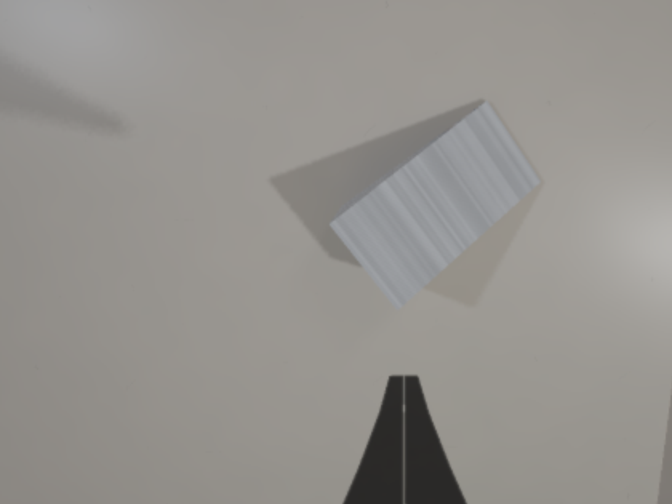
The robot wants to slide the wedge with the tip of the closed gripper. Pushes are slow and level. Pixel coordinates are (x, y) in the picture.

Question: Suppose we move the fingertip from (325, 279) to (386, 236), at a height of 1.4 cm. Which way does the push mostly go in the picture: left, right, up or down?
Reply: right

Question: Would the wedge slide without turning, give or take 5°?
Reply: Yes
